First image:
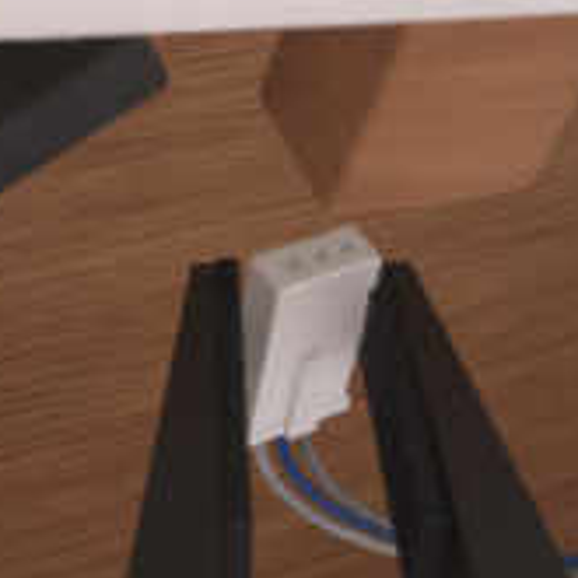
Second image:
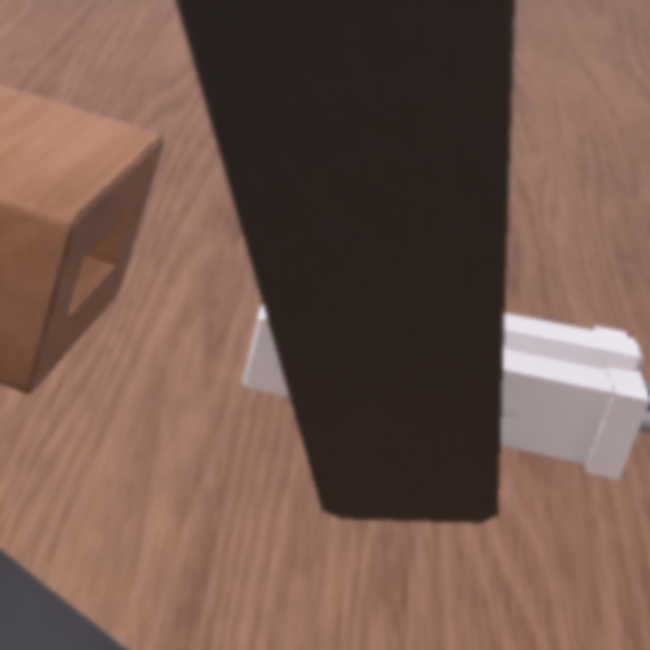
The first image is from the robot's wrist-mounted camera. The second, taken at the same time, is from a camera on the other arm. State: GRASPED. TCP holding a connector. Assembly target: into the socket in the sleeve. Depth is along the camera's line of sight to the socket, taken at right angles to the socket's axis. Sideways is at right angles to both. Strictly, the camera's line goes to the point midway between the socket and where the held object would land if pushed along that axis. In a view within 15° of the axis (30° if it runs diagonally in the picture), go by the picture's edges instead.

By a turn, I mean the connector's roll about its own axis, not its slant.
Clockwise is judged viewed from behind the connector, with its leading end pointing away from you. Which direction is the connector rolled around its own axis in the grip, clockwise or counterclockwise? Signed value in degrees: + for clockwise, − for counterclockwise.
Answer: 28
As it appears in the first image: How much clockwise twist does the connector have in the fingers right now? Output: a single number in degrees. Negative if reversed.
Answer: -28
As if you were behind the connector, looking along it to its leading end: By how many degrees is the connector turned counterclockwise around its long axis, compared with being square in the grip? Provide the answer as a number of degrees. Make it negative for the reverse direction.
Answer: -28
